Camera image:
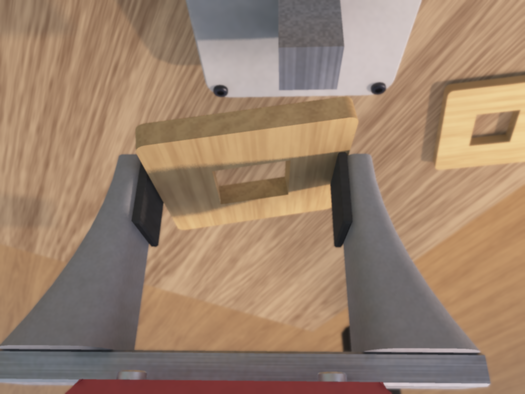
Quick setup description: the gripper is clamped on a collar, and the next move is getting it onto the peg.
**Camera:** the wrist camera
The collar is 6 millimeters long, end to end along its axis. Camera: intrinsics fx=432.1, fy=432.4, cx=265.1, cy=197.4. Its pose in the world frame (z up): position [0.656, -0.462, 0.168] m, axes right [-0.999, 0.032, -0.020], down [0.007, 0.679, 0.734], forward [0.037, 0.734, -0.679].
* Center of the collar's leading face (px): (250, 164)
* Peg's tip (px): (309, 69)
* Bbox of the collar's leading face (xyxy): [132, 94, 353, 213]
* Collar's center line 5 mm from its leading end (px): (252, 181)
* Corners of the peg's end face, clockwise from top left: (278, 47), (344, 46), (336, 89), (279, 90)
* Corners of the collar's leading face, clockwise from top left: (132, 124), (353, 94), (328, 191), (178, 213)
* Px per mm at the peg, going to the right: 3.4
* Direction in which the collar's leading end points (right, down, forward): [-0.15, -0.89, 0.43]
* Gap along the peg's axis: 0.032 m
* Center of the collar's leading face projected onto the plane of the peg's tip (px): (252, 67)

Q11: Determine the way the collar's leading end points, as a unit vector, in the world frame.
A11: [0.16, -0.30, -0.94]

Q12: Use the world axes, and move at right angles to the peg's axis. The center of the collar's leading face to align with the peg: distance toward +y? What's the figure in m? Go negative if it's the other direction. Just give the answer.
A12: 0.001

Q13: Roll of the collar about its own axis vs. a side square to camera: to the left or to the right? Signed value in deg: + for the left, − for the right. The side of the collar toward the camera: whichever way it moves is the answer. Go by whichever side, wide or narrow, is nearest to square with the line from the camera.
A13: -1

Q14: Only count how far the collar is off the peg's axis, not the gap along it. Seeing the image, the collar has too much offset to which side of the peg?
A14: The left

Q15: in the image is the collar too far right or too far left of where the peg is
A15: too far left

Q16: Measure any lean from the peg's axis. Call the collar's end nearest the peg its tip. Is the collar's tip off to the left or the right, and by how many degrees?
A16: The left, 9°

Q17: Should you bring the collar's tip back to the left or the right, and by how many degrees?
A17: The right, 9°

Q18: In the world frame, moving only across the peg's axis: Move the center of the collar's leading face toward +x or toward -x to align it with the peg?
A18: -x
